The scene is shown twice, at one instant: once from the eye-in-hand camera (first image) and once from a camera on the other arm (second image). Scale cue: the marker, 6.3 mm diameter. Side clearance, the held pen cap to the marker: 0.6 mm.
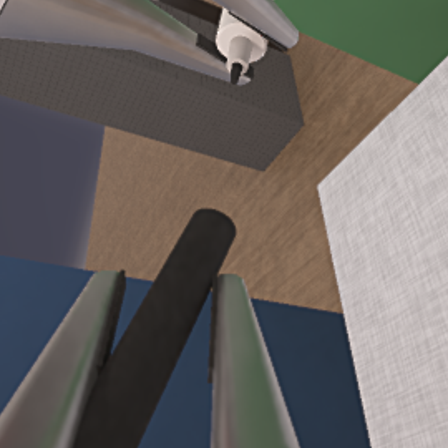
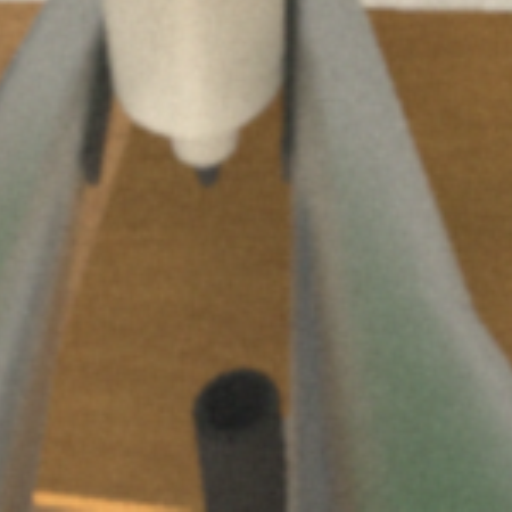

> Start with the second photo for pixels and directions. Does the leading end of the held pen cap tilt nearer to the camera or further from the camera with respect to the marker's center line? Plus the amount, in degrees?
further, 19°
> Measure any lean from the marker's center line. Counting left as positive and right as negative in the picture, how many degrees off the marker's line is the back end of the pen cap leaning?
-2°
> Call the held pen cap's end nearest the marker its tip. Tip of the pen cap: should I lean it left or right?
Right.
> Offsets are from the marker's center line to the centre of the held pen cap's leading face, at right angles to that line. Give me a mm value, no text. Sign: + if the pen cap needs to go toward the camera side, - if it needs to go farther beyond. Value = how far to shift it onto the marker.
1
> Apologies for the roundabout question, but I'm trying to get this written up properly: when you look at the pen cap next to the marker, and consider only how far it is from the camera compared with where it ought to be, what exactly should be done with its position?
Move it closer to the camera
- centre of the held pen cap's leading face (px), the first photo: (214, 225)
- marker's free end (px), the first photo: (234, 82)
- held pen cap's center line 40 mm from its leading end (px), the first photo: (118, 409)
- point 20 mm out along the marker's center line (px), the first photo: (222, 143)
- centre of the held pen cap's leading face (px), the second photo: (236, 402)
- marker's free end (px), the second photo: (208, 177)
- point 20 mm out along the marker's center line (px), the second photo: (218, 304)
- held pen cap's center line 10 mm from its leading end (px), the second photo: (245, 474)
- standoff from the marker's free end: 41 mm
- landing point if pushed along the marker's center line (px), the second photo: (219, 165)
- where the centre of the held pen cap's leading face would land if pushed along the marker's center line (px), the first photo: (240, 82)
